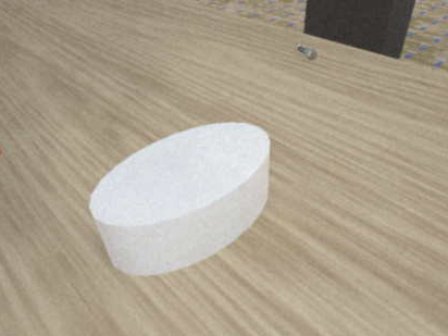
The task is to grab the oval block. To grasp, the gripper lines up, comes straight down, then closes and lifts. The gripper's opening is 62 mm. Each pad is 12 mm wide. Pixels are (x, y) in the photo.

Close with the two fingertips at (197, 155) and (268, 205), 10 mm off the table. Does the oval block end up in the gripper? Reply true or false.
true
